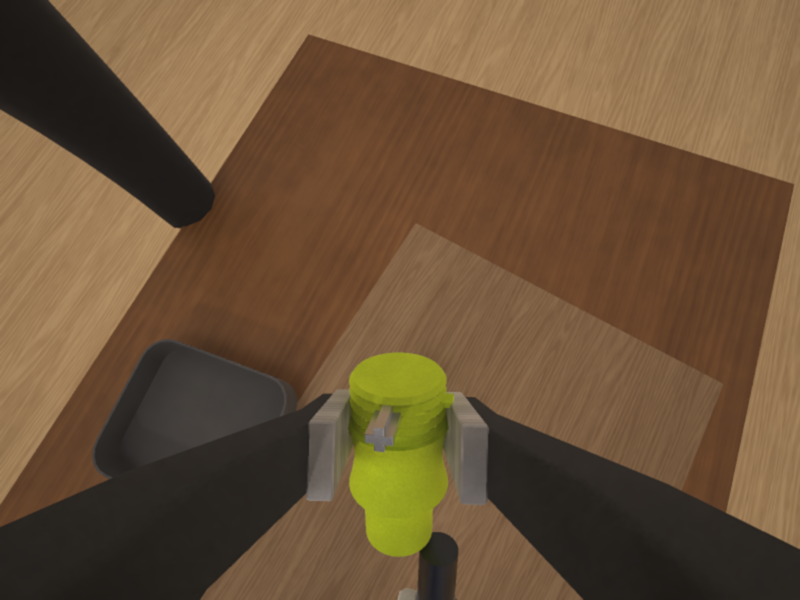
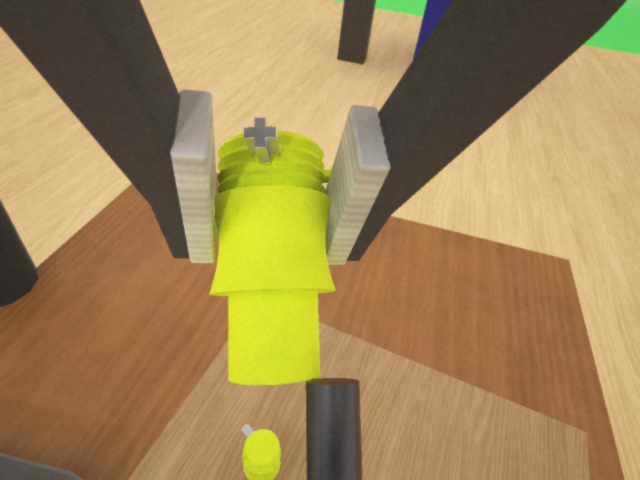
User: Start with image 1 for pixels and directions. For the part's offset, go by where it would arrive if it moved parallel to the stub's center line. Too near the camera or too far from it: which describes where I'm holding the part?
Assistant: Too far from it.

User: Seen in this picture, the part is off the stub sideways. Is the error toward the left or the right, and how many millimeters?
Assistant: Toward the left, 13 mm
